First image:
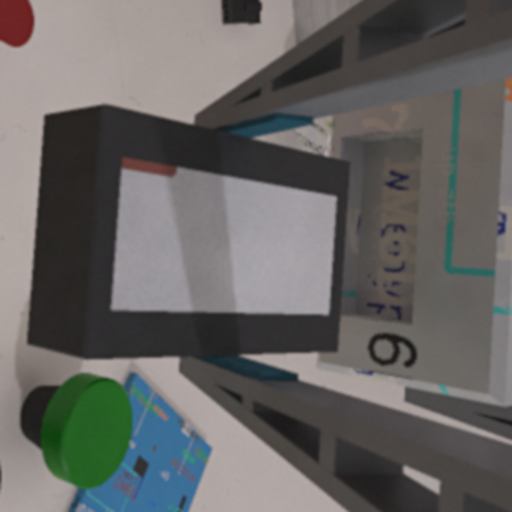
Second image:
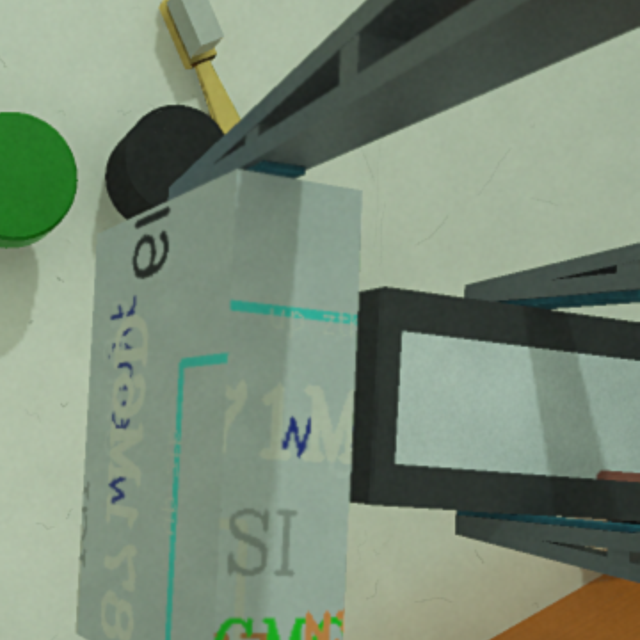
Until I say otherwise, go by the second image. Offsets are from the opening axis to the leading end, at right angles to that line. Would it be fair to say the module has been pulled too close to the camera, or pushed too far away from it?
pushed
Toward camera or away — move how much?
1.2 mm toward the camera.
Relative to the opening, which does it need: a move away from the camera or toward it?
toward
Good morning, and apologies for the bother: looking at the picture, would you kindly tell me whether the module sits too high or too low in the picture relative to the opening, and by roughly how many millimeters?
Too high, by 8.1 mm
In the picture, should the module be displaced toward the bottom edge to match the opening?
Yes
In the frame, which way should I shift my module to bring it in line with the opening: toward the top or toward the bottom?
bottom
